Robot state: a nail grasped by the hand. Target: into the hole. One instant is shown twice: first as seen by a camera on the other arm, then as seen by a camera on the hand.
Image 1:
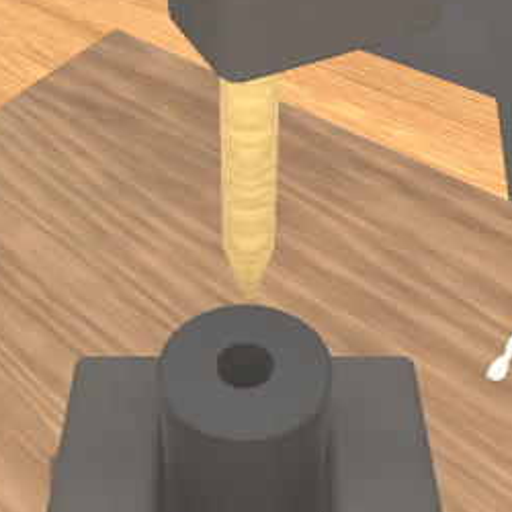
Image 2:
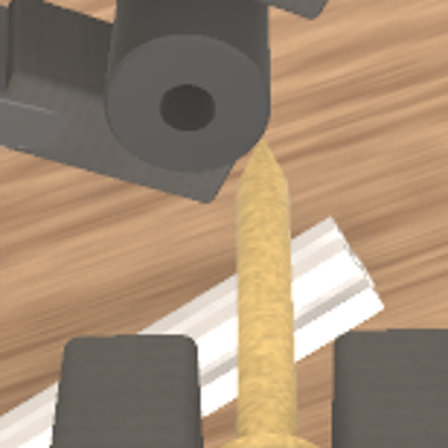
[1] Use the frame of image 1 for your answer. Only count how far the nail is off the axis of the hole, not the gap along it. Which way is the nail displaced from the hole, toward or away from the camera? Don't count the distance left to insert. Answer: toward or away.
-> away
